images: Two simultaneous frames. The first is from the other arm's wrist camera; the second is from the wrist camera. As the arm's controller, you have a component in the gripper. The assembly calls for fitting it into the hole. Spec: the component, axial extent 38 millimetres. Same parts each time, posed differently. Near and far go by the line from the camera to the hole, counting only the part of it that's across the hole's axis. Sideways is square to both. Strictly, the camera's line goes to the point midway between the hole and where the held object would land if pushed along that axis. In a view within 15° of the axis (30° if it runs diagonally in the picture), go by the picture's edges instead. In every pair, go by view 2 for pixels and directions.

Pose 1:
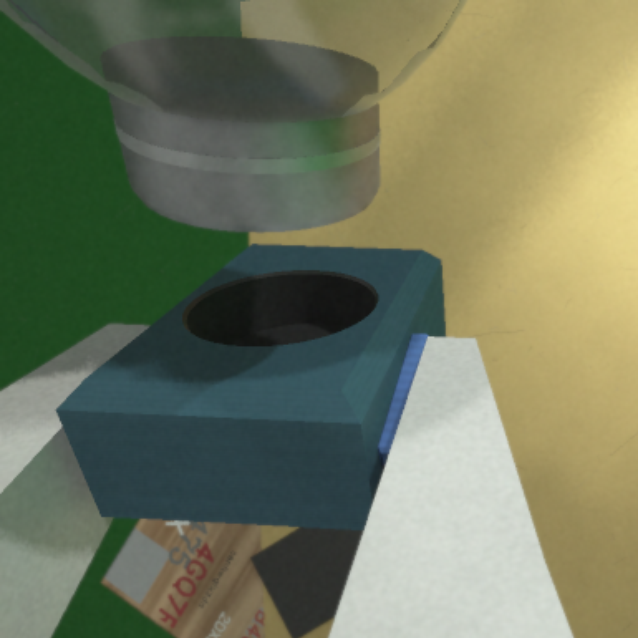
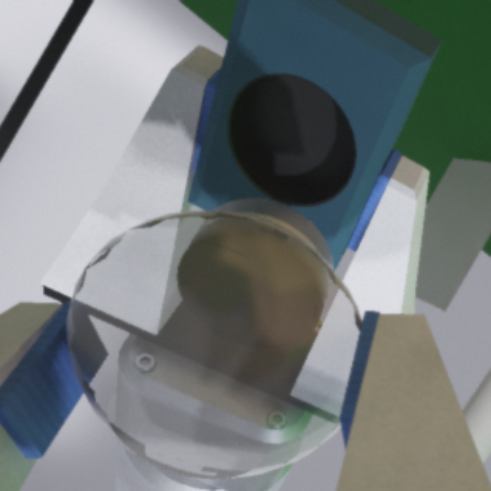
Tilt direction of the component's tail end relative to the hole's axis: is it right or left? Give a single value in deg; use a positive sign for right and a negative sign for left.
3.7

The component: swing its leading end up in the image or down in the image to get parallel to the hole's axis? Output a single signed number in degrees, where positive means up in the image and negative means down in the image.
-6.4

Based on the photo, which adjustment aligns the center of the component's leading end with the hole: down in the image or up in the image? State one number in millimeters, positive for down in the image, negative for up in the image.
-12.4

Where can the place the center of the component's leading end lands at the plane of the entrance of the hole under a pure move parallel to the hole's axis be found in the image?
(300,212)

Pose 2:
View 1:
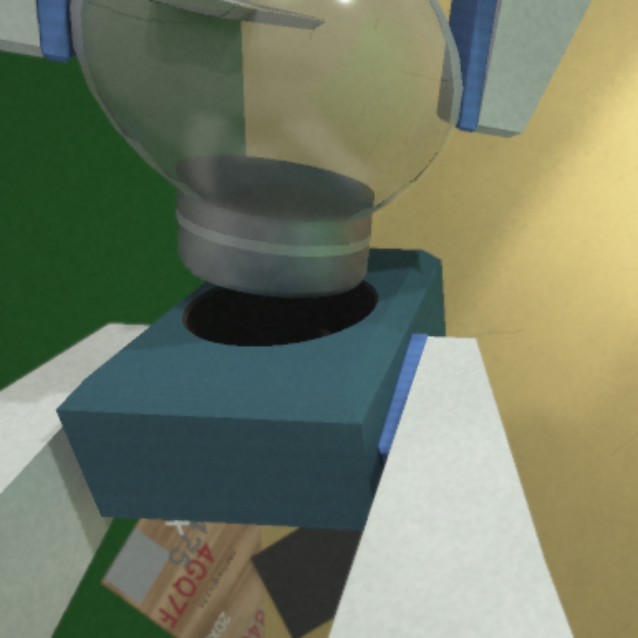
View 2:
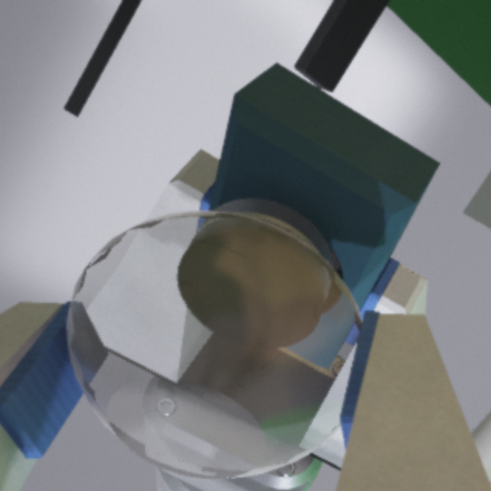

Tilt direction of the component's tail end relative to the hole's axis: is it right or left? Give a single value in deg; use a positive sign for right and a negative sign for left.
9.1

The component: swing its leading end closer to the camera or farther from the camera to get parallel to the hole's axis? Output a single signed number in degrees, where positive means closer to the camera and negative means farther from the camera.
8.0

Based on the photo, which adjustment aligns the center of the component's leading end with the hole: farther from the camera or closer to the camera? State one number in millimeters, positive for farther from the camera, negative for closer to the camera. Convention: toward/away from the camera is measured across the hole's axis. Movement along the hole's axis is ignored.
3.2

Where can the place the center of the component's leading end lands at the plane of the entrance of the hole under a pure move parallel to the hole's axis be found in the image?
(277,244)
